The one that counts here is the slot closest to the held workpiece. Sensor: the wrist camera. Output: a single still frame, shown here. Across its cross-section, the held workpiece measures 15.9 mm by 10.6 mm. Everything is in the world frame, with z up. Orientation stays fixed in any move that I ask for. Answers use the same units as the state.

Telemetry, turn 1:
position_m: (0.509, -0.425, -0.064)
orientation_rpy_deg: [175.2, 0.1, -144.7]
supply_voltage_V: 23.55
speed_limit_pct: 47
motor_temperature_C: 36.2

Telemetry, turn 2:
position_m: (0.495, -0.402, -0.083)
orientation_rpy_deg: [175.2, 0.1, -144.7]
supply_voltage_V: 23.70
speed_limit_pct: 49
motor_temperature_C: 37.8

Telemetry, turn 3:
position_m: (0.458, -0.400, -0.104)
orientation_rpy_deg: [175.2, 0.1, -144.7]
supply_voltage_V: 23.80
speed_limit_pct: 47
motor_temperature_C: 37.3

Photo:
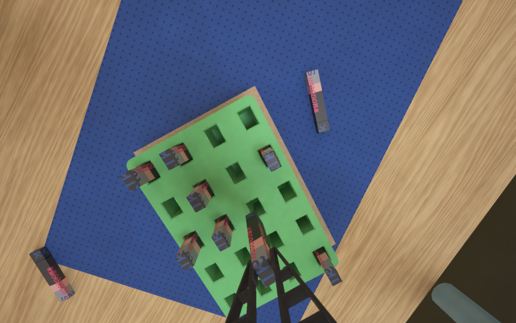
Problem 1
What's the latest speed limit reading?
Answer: 47%

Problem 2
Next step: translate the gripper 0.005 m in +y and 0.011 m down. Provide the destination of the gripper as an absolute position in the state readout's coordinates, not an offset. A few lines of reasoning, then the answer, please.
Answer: Now at (0.458, -0.400, -0.104)
Move by (0.000, 0.005, -0.011)
x: 0.458 + 0.000 = 0.458
y: -0.400 + 0.005 = -0.395
z: -0.104 - 0.011 = -0.115
So: (0.458, -0.395, -0.115)
